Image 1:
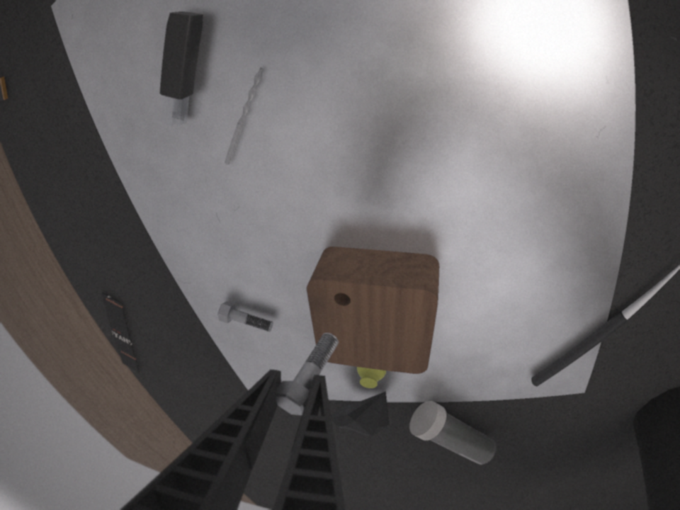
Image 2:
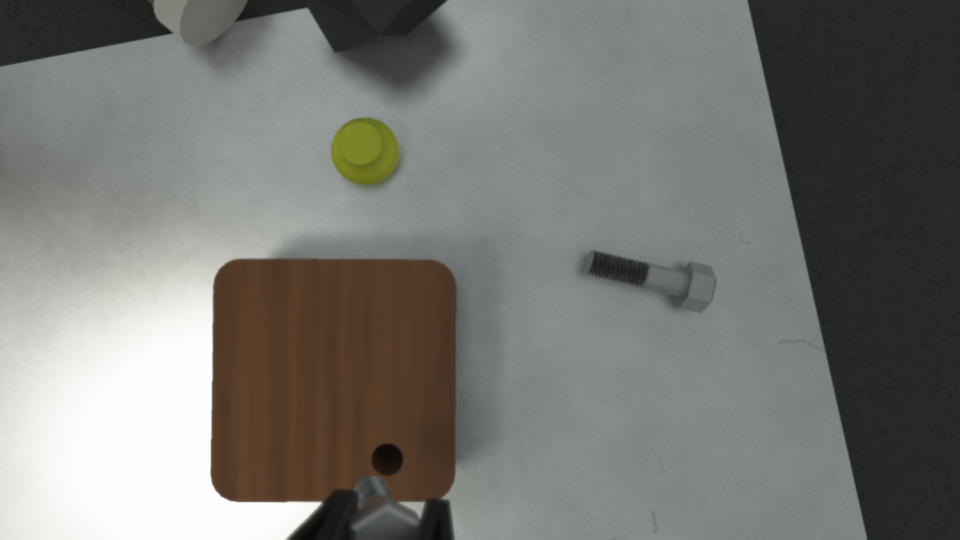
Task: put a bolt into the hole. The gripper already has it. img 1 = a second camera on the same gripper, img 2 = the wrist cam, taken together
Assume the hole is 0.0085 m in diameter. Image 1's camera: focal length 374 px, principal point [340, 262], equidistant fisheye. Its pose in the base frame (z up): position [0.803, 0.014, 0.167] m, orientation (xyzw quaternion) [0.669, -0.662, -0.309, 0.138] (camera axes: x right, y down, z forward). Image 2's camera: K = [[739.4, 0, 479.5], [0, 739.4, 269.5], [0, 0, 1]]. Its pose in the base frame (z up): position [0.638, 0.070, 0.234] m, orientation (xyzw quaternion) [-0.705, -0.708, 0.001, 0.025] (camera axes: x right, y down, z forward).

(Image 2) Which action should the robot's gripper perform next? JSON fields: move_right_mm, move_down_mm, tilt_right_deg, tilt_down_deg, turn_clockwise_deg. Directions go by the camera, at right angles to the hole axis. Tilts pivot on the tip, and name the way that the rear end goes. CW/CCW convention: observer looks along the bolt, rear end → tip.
{"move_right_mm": 1.2, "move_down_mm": -1.5, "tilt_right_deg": -11, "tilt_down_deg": 0, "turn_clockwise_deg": 0}
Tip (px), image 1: [330, 338]
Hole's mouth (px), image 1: [342, 299]
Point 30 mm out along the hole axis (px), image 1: [326, 345]
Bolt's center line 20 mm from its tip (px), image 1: [309, 373]
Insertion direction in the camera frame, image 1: [0.23, -0.59, 0.77]
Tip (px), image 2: [370, 492]
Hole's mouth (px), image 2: [387, 459]
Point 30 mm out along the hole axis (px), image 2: [374, 489]
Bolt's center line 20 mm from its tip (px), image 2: [378, 518]
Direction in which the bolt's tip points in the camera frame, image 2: [-0.22, 0.03, 0.97]
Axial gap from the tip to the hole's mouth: 27.1 mm
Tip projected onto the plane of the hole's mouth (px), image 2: [382, 465]
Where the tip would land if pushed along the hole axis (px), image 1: [344, 297]
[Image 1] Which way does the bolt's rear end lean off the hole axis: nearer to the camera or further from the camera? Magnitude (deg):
3° further
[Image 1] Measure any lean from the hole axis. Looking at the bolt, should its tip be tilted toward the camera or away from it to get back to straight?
away
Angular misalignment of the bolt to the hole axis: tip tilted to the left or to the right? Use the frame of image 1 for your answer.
Right
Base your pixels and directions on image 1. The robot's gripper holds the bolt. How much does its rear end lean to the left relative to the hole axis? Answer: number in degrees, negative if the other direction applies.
10
